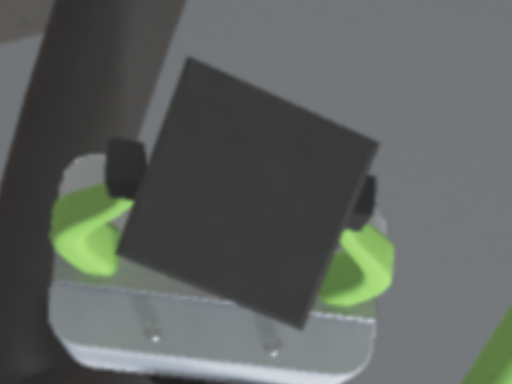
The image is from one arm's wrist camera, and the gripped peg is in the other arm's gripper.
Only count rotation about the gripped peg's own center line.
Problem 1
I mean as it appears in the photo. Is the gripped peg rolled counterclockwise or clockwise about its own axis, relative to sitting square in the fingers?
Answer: clockwise
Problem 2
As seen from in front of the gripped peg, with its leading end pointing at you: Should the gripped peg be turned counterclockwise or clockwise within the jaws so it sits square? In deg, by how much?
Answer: counterclockwise, 15.2°
